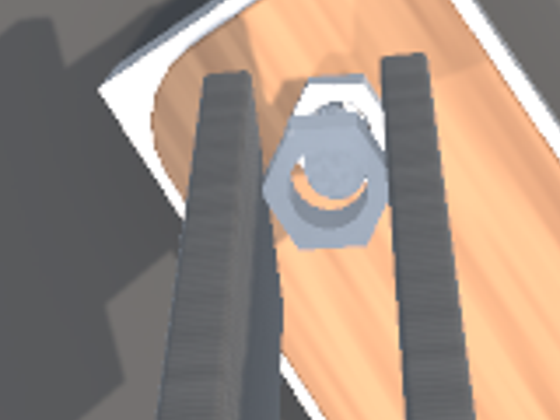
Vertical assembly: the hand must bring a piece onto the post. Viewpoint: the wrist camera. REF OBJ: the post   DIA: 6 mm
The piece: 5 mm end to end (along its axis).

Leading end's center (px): x=329, y=170
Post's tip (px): x=335, y=167
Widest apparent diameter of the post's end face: 65 px
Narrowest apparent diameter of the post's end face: 63 px
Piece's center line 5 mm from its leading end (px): x=328, y=188
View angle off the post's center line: 14°
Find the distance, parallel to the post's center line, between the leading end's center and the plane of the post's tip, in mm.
Unclear from nearly end-on: probably 3 to 20 mm. A look from the side would help.
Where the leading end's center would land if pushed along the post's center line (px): x=332, y=138
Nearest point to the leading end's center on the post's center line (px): x=332, y=202
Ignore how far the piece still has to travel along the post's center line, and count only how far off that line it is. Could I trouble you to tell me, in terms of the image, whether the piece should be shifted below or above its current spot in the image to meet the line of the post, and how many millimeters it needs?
Below, 2.7 mm
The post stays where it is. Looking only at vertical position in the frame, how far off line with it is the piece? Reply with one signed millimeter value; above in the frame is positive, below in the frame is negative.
+2.7 mm
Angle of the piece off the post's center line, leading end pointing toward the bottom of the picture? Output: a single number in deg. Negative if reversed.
-2
